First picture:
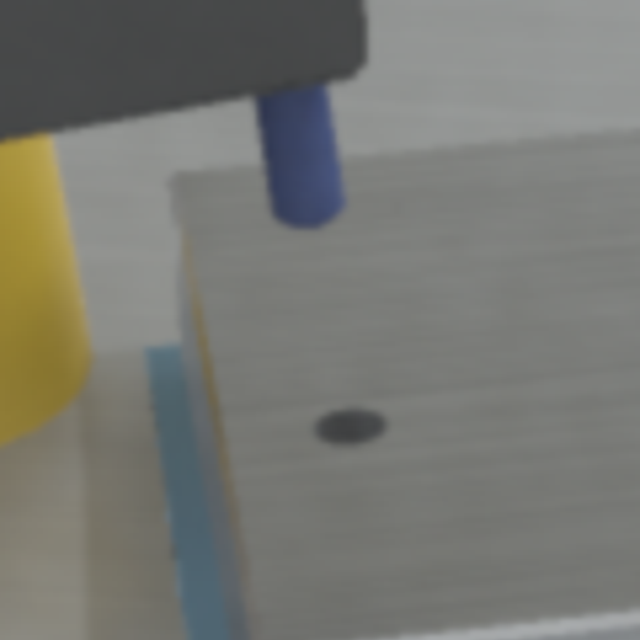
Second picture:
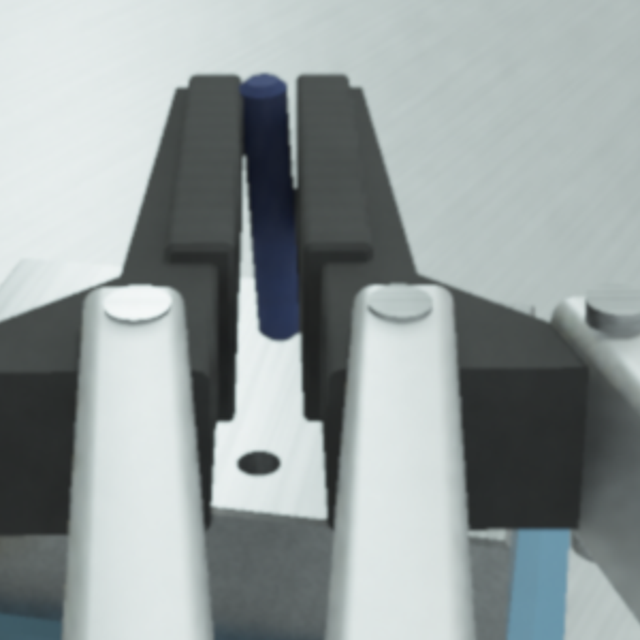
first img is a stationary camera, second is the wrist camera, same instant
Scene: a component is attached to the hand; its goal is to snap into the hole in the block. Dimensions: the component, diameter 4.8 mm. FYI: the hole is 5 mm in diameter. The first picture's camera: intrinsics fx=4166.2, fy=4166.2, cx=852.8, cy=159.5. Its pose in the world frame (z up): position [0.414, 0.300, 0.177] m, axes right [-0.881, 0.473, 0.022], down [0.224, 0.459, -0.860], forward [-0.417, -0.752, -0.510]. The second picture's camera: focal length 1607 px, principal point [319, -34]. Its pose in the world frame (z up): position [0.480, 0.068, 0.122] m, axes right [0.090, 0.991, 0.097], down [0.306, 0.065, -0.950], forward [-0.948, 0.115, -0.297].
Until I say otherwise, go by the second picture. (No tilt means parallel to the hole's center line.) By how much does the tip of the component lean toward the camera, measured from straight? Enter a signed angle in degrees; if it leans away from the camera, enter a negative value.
-4°
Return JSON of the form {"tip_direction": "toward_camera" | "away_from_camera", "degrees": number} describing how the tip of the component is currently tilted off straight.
{"tip_direction": "away_from_camera", "degrees": 4}
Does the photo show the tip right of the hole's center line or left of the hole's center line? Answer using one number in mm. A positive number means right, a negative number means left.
2.3
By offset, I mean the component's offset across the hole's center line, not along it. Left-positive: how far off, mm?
-2.3 mm
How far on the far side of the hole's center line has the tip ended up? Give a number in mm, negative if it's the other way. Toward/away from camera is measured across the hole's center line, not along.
-2.5
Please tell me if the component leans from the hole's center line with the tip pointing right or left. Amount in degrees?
right, 4°
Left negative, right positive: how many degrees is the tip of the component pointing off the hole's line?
4°
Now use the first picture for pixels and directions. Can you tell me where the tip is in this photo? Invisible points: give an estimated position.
[310, 219]
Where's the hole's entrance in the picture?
[349, 426]
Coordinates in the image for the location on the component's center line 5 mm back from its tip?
[299, 148]
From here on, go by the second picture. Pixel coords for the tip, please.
[281, 333]
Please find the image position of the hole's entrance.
[258, 463]
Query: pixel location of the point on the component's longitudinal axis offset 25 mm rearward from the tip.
[264, 113]
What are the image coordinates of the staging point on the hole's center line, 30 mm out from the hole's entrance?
[258, 206]
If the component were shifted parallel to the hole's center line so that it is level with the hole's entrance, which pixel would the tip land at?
[280, 477]
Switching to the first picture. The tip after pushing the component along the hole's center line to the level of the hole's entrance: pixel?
[324, 450]
